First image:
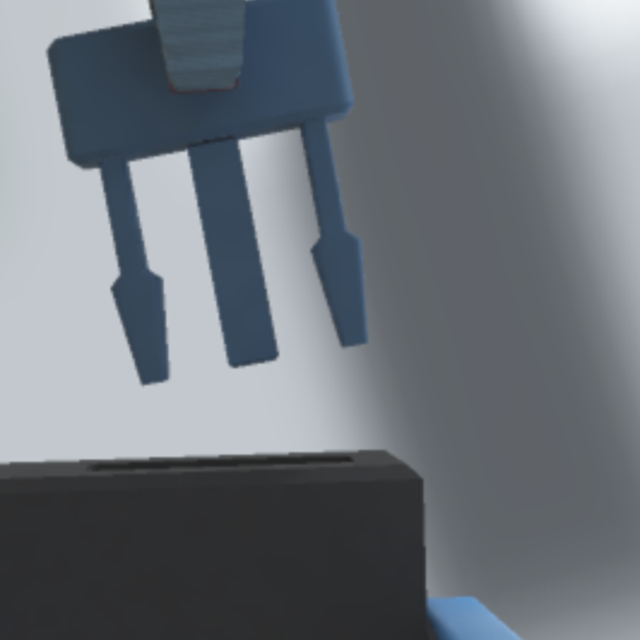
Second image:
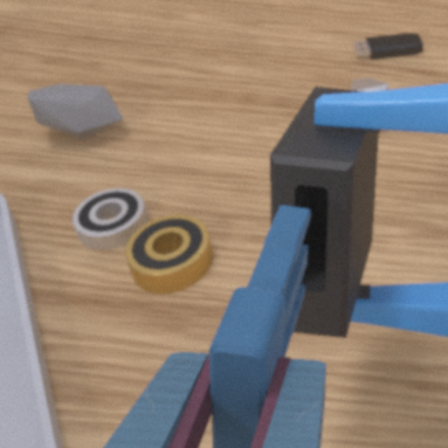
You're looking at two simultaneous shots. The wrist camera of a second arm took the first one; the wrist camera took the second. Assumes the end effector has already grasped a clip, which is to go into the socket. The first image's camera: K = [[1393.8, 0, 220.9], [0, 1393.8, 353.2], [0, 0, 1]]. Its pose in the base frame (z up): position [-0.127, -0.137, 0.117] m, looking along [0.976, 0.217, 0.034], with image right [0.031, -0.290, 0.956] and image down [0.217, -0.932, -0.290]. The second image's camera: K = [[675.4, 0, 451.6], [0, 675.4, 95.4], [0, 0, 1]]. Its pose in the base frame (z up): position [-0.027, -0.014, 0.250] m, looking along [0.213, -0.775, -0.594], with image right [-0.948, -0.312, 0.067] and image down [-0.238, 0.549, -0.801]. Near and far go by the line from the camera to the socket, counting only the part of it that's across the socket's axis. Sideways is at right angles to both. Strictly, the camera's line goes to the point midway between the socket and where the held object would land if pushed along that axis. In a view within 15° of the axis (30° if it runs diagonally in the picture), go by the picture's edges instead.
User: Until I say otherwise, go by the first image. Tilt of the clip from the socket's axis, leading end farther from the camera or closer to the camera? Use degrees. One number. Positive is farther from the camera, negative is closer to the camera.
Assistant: 1.1
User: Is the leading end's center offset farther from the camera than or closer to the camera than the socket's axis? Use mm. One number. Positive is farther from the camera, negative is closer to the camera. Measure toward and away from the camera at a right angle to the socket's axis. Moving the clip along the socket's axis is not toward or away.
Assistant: 1.6
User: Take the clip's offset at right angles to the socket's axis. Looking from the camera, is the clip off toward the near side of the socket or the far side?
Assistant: Far side
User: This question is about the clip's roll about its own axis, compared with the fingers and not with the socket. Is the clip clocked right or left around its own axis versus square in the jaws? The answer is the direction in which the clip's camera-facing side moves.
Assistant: Left
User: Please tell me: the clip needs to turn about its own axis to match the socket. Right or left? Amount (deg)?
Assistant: Right, 4.1 deg
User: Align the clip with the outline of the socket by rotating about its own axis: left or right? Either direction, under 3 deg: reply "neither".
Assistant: Right
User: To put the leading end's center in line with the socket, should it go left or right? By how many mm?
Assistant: Left, 4.4 mm
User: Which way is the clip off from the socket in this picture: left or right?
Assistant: right
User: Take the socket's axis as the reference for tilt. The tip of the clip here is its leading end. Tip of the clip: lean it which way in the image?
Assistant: Left
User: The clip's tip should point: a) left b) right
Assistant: a
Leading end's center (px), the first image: (254, 363)
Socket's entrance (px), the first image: (220, 462)
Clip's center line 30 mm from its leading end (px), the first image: (206, 110)
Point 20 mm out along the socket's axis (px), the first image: (214, 291)
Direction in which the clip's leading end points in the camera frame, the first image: [0.19, 0.98, 0.04]
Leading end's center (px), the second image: (292, 251)
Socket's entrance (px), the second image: (310, 240)
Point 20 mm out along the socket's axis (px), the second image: (289, 291)
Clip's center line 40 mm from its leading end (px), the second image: (238, 407)
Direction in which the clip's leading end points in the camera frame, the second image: [0.04, -0.51, 0.86]
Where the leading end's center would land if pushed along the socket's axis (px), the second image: (305, 224)
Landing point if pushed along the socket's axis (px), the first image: (257, 460)
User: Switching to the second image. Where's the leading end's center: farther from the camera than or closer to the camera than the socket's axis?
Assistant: Closer
